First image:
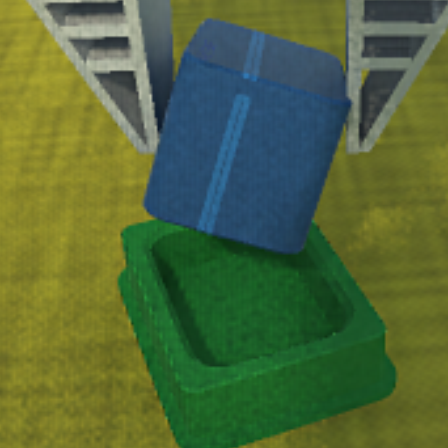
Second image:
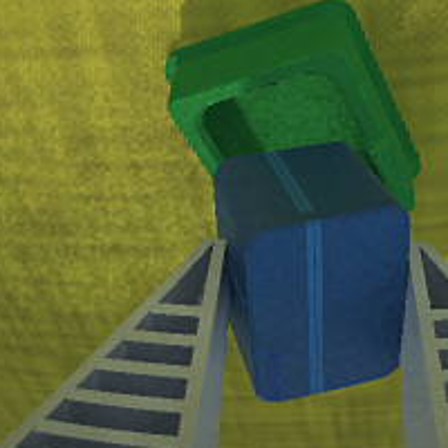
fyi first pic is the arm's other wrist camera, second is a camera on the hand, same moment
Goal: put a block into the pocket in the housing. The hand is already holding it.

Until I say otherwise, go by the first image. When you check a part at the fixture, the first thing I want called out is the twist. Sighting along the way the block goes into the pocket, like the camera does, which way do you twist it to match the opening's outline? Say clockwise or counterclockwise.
counterclockwise
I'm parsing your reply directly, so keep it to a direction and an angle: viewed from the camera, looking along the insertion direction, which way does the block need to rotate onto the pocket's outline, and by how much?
counterclockwise 23°
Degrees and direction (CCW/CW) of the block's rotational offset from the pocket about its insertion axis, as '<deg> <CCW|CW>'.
23 CW
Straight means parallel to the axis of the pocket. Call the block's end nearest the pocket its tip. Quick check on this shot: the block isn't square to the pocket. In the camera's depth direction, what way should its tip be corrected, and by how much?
Away from the camera, 14°
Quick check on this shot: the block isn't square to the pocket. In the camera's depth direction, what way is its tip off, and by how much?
Toward the camera, 14°
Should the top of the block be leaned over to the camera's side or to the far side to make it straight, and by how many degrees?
To the camera's side, 14 degrees.
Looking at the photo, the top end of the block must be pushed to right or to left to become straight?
left
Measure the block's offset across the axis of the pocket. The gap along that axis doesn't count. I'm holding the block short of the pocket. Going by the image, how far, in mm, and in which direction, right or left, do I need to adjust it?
1 mm, right
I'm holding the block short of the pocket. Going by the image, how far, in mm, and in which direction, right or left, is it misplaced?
1 mm, left
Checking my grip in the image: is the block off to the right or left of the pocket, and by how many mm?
Left, 1 mm
